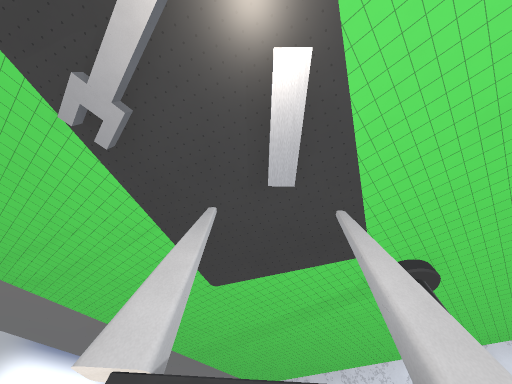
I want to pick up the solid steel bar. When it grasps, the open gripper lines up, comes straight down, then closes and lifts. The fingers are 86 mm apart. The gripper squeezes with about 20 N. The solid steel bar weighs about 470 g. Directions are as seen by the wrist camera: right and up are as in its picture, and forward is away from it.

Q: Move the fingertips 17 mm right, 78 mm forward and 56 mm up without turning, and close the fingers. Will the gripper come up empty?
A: No.

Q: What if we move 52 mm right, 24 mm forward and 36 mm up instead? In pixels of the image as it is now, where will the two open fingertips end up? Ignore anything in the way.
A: [282, 164] and [385, 166]

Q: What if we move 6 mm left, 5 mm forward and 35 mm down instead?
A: [210, 255] and [325, 259]
